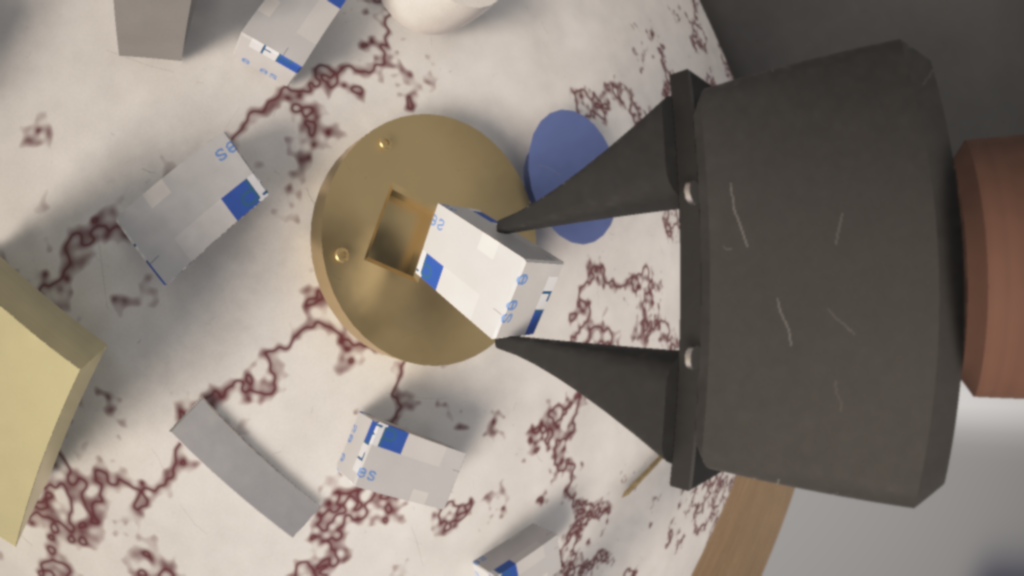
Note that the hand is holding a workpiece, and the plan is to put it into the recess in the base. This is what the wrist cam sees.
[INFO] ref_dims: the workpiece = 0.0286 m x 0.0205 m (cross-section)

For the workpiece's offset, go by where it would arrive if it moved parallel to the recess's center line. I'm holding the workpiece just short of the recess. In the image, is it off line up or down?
down
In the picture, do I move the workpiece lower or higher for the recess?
Move it higher in the picture.
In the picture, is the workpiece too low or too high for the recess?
It's too low in the picture.
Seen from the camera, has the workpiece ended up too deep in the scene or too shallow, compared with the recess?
Too deep
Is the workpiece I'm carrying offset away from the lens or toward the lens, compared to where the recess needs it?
It's offset away from the lens.
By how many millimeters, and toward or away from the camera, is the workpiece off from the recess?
7.7 mm away from the camera.
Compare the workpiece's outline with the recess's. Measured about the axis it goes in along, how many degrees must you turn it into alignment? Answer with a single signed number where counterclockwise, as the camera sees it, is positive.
-18 degrees
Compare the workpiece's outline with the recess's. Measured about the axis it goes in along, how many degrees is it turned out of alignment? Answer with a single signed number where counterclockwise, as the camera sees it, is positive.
+18 degrees
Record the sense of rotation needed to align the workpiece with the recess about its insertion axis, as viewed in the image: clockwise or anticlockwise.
clockwise
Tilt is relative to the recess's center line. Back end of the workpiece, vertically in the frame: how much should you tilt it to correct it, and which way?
29°, up
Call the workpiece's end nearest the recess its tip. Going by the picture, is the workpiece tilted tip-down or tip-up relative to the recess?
tip-up
